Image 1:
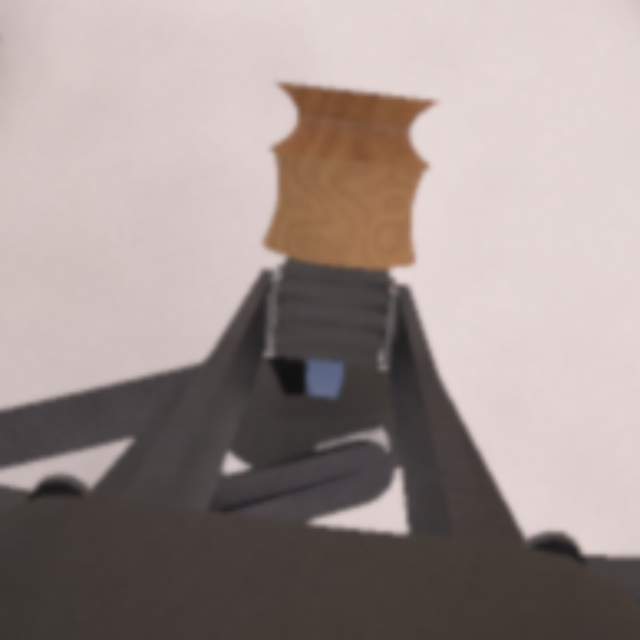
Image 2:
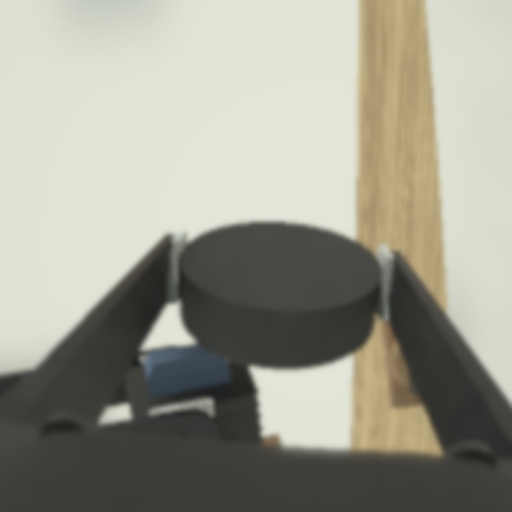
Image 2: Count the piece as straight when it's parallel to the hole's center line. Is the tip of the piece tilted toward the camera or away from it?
toward
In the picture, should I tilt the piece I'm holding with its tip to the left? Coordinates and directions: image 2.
No
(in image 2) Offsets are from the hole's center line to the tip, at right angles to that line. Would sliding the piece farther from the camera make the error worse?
Yes
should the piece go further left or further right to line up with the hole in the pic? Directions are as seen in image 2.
further right
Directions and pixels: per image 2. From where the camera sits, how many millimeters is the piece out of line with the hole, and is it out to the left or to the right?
22.5 mm, to the left
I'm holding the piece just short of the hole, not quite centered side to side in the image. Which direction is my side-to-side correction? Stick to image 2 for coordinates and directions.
Rightward.
